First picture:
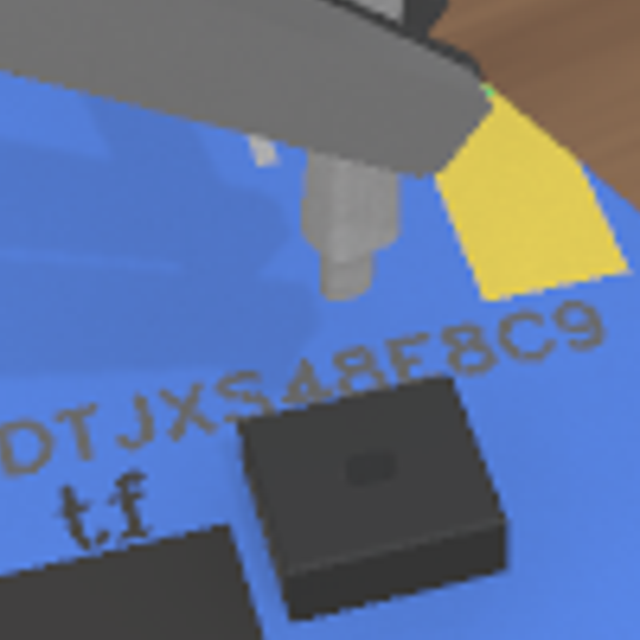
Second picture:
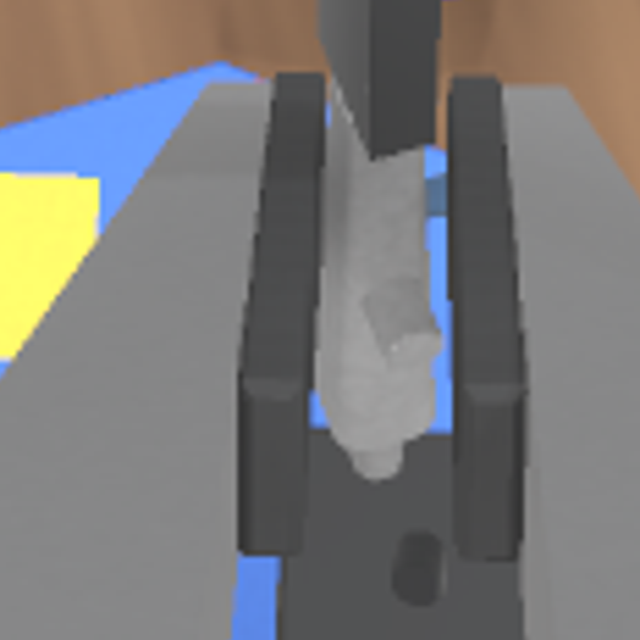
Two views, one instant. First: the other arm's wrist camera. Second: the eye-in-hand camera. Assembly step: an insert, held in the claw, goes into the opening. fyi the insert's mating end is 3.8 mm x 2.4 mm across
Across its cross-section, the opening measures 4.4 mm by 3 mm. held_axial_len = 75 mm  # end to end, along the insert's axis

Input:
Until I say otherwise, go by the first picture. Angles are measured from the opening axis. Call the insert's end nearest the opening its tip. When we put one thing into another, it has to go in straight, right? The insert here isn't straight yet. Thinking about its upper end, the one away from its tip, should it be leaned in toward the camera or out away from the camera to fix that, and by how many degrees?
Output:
In toward the camera, 4.0 degrees.
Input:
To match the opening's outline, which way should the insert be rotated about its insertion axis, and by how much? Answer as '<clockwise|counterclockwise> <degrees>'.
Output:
clockwise 19.8
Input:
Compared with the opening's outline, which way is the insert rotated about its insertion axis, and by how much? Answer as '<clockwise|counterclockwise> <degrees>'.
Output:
counterclockwise 19.8
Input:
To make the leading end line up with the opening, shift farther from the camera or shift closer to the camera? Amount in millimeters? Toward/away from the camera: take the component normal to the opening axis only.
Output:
3.3 mm closer
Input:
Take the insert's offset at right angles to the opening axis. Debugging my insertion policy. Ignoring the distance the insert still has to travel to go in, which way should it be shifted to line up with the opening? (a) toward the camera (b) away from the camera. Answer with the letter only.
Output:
a
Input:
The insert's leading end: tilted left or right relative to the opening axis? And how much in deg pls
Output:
5.7° left
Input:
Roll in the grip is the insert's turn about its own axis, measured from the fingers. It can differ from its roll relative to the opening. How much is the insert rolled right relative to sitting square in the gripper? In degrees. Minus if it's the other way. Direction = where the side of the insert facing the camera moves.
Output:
19.8
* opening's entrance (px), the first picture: (370,467)
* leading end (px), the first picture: (345,287)
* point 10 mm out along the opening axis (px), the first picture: (364,377)
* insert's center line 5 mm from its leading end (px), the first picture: (349,232)
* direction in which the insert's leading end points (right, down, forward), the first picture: [-0.13, 0.68, 0.72]
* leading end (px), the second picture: (372,448)
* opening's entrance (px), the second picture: (419,568)
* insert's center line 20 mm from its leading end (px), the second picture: (374,212)
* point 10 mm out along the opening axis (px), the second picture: (432,494)
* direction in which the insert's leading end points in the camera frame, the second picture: [-0.01, 0.60, 0.80]
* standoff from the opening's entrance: 15.8 mm
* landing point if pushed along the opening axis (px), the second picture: (356,568)
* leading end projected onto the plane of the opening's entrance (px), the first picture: (356,434)
